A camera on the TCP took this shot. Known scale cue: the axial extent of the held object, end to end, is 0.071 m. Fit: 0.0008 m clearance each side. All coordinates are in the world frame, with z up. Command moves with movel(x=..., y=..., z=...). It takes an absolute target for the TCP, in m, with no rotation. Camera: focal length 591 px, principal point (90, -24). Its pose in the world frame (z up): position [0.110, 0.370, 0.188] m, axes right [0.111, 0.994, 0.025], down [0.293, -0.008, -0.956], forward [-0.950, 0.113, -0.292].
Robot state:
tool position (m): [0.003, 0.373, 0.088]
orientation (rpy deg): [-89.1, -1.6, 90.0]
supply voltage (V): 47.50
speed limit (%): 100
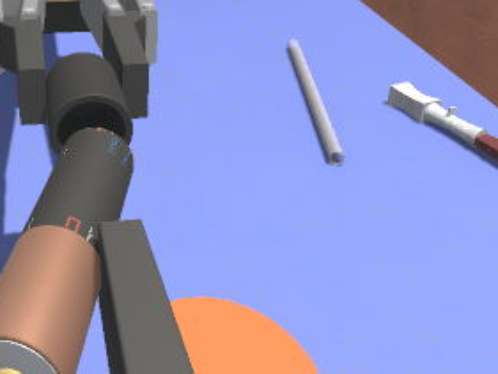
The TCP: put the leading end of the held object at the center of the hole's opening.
movel(x=-0.019, y=0.374, z=0.083)
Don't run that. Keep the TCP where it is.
movel(x=0.003, y=0.373, z=0.088)
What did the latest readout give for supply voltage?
47.50 V
